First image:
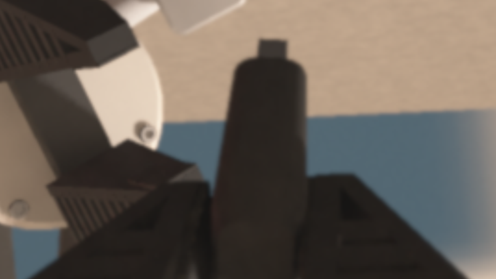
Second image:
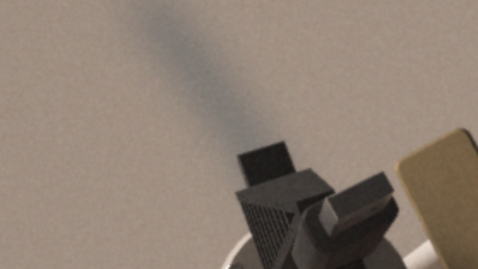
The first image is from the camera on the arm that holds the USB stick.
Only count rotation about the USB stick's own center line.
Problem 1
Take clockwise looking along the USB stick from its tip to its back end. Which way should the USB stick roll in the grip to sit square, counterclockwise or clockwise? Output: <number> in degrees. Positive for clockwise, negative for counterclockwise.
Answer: 8
